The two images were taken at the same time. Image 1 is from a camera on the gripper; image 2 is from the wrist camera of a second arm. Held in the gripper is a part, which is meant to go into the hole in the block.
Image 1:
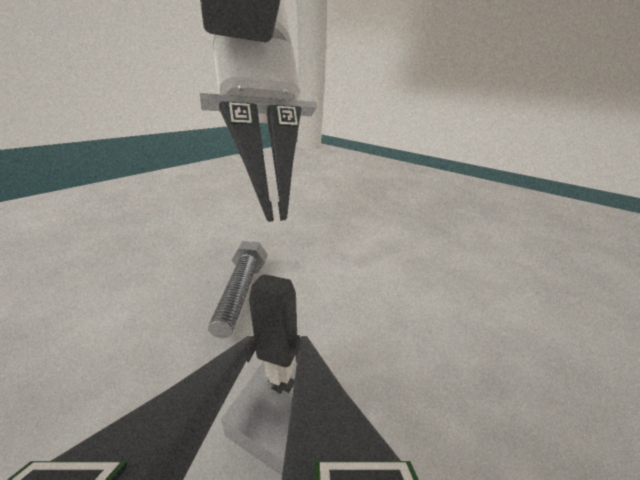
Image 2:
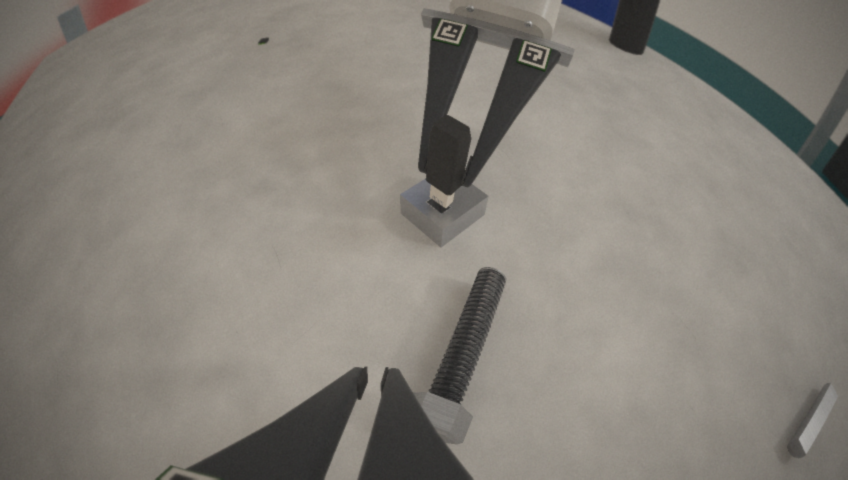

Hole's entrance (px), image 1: [282, 381]
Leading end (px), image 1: [279, 374]
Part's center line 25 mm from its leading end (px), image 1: [276, 337]
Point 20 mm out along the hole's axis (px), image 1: [282, 356]
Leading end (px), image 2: [441, 199]
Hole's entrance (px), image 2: [438, 204]
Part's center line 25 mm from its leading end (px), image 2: [445, 169]
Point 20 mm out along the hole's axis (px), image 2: [440, 179]
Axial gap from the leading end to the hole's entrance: 5.3 mm
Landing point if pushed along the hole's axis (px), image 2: [440, 205]
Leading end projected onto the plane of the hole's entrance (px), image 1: [279, 380]

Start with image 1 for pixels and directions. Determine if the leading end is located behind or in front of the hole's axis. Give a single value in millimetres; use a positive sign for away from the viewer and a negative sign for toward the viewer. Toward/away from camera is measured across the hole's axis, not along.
0.4

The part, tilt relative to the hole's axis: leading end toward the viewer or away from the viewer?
Toward

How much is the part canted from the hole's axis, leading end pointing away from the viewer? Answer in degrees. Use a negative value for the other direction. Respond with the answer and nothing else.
-6
